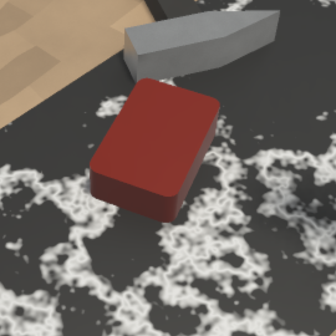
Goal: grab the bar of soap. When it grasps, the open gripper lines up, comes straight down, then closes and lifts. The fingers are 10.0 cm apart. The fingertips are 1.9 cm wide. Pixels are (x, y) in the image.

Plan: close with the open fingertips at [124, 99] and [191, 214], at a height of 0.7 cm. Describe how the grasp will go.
It's held firmly, and lifts cleanly.
